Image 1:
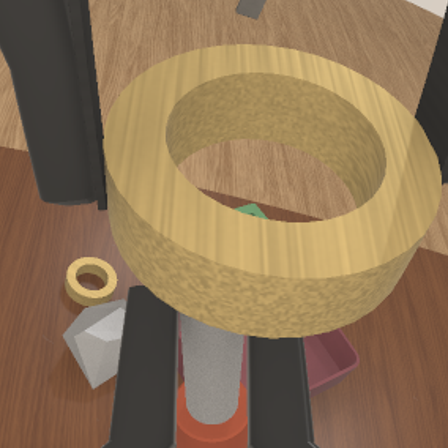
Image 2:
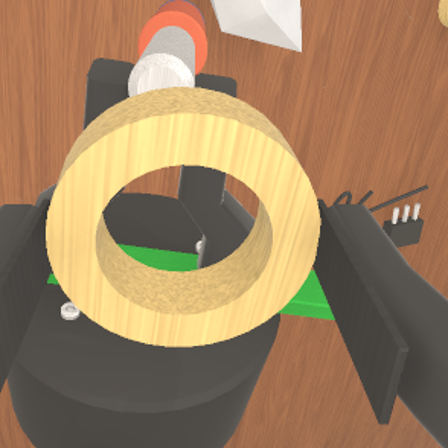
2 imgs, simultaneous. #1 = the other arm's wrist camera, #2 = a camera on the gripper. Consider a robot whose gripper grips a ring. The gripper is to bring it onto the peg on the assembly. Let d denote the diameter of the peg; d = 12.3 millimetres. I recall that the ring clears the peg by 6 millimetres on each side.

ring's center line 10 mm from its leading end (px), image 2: (184, 242)
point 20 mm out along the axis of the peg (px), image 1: (214, 160)
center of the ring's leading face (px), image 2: (180, 208)
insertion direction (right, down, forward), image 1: [0.00, 0.57, 0.82]
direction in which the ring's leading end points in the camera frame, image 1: [-0.08, 0.50, 0.86]
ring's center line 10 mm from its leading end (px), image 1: (276, 145)
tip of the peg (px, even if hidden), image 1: (213, 254)
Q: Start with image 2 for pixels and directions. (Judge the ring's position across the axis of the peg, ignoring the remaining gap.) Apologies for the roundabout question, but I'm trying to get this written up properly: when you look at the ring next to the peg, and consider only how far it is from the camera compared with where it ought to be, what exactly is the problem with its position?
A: It's too far from the camera
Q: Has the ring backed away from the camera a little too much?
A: Yes
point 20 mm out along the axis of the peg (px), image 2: (152, 118)
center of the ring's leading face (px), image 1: (263, 205)
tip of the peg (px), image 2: (160, 90)
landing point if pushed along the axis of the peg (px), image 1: (252, 315)
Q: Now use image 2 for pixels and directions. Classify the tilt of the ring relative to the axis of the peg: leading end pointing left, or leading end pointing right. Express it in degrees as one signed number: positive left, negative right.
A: 5
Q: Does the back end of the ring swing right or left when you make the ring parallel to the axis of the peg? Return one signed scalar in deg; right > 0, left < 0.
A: -5
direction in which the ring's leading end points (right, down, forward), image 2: [-0.05, -0.55, 0.83]
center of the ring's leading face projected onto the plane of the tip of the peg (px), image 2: (183, 159)
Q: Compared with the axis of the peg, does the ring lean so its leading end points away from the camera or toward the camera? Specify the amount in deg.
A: toward, 4°
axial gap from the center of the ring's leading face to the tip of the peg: 23 mm
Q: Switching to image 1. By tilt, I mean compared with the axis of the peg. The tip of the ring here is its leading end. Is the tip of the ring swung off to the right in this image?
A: No.
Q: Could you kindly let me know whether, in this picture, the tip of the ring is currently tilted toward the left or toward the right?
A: The tip is tilted toward the left.
